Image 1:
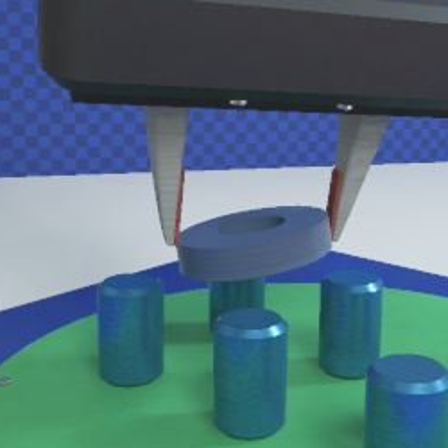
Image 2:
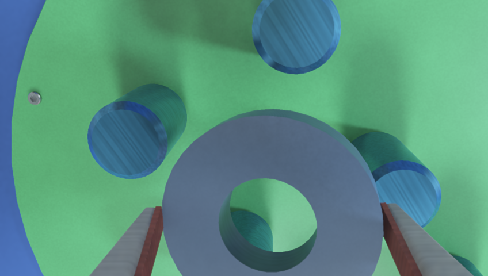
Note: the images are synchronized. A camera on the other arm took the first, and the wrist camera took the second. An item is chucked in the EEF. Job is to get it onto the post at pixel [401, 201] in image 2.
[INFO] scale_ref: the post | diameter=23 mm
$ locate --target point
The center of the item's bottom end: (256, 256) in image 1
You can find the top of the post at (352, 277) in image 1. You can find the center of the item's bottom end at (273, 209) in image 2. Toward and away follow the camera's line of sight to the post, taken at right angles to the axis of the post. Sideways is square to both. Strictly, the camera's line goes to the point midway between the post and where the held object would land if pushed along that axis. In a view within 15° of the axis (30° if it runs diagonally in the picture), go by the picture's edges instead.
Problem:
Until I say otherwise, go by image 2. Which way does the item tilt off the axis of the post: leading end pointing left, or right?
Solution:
right
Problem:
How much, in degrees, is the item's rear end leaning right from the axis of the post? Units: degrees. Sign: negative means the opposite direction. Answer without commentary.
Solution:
-7
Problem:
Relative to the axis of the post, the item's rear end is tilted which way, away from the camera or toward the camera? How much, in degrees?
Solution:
toward, 7°
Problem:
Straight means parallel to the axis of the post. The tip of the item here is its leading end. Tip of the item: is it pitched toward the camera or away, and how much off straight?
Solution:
Away, 7°
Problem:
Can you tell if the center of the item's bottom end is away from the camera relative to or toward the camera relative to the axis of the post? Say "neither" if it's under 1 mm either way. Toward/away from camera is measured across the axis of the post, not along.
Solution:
toward
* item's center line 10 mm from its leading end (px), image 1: (252, 228)
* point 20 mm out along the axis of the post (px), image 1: (354, 223)
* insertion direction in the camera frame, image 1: [-0.03, 0.98, 0.18]
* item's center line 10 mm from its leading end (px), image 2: (267, 224)
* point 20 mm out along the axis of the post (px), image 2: (425, 235)
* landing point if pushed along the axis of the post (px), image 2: (273, 194)
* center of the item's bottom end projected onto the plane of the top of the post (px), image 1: (256, 284)
